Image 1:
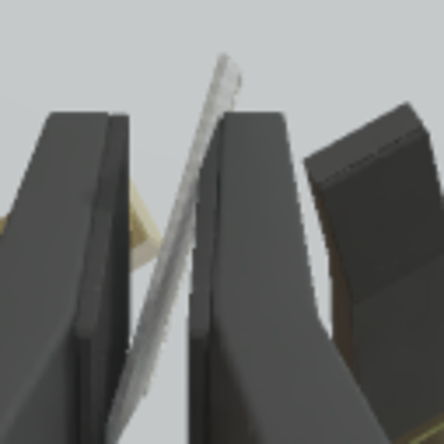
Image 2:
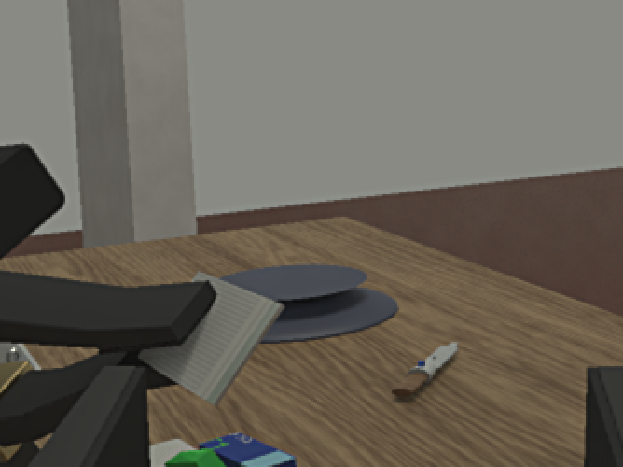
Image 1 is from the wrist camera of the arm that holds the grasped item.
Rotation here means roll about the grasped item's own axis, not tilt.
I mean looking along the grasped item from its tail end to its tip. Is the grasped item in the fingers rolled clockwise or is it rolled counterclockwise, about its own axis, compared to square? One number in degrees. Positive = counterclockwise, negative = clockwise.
-17
